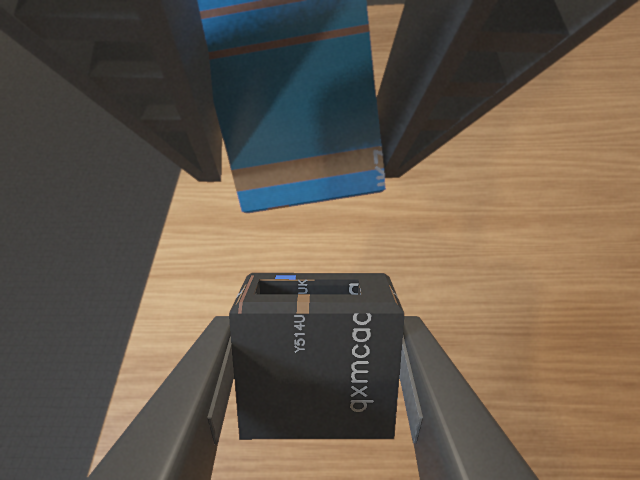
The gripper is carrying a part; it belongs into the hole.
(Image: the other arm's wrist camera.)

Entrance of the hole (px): (308,286)
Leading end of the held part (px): (314,197)
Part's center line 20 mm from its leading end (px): (295,94)
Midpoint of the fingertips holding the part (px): (300,148)
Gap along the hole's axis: 30 mm
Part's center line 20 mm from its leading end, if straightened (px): (313,93)
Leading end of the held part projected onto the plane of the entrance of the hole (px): (314,325)
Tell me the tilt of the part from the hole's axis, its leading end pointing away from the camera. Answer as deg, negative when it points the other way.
4
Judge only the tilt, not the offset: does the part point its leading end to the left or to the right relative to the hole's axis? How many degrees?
10 deg right
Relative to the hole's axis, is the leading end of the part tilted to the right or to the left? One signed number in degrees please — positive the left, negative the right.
-10
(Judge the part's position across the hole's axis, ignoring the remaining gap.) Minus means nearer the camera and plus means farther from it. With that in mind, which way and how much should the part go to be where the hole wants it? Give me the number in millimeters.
+20 mm
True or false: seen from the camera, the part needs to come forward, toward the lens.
False
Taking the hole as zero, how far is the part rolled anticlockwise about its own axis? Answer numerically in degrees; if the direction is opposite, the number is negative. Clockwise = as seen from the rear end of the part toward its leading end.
0
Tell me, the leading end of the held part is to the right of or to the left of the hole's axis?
Right
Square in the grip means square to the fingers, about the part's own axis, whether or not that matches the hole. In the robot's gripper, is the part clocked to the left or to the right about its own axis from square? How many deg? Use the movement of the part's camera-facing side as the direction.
7 deg left
